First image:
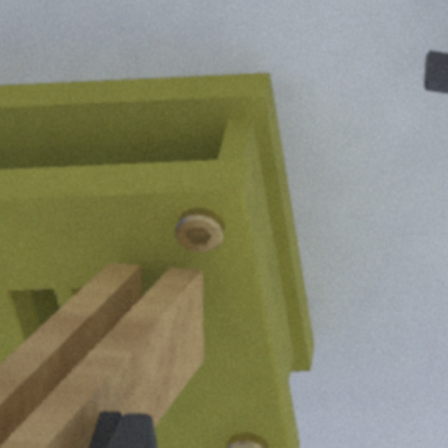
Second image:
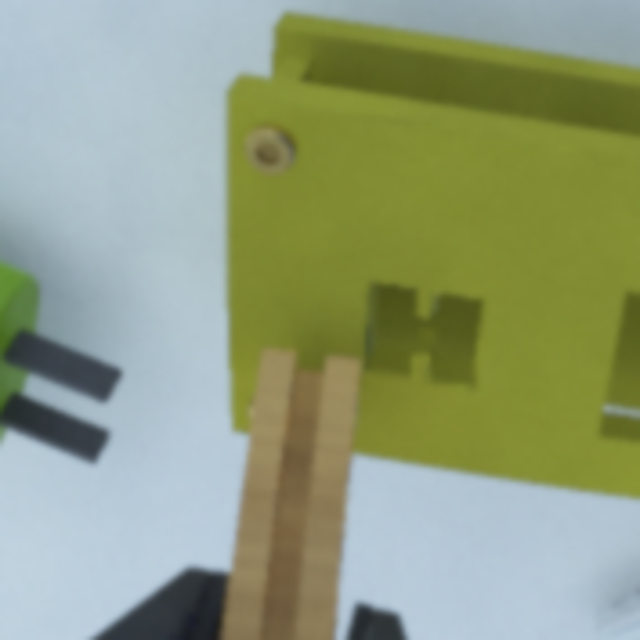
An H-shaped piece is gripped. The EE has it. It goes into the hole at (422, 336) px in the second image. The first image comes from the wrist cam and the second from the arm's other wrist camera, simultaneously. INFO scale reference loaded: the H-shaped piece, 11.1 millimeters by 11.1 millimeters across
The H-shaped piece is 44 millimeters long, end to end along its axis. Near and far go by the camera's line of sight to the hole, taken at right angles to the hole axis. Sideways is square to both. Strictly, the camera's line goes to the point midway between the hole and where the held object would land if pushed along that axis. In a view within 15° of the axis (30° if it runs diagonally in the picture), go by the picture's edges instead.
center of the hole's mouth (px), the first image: (72, 329)
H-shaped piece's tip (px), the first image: (157, 310)
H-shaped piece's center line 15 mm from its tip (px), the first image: (104, 370)
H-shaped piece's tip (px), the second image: (311, 376)
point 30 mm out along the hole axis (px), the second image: (370, 520)
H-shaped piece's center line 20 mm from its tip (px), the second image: (292, 535)
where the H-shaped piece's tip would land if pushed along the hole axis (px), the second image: (319, 358)
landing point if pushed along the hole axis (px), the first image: (164, 289)

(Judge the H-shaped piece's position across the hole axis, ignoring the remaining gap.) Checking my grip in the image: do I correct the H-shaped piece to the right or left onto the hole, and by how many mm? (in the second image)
Right, 11 mm

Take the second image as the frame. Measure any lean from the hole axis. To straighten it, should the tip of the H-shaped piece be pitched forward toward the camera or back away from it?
The tip should be pitched back away from the camera.

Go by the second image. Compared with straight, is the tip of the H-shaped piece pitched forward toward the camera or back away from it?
The tip is pitched forward toward the camera.

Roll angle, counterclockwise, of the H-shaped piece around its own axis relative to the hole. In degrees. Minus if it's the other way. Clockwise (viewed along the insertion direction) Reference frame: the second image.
-3.2

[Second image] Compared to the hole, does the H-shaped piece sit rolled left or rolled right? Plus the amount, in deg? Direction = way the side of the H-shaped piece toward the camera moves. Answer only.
3.2° right

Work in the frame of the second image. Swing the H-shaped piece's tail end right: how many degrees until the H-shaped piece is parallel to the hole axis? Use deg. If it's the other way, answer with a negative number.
-10.7

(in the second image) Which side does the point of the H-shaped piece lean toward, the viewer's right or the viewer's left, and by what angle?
The viewer's left, 10.7°

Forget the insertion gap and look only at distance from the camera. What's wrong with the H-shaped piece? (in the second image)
Too far from the camera.

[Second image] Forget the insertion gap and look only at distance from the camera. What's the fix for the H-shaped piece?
Move it toward the camera.
